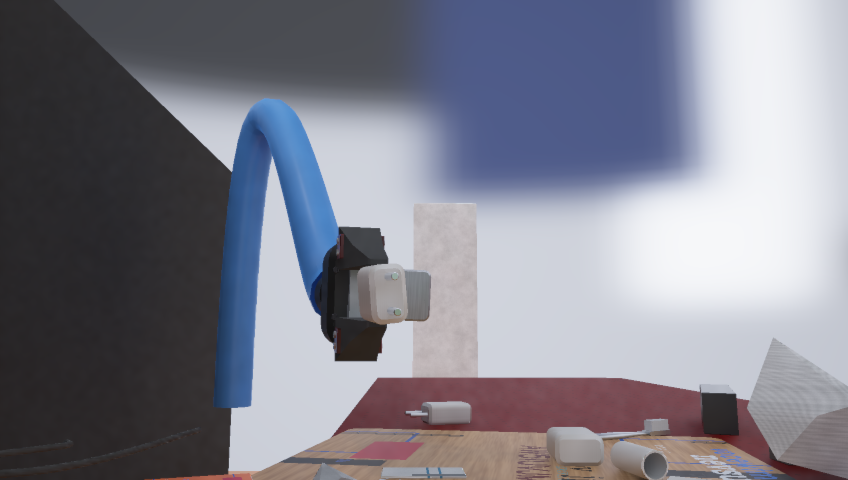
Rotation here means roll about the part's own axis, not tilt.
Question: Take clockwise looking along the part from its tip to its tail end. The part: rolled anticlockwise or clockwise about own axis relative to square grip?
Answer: Anticlockwise
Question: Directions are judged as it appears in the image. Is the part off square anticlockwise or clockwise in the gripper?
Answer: Anticlockwise
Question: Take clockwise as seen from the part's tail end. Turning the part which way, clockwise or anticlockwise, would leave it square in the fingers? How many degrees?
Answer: 6° anticlockwise
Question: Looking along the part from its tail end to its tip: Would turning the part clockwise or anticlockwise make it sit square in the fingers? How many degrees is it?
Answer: 6° anticlockwise
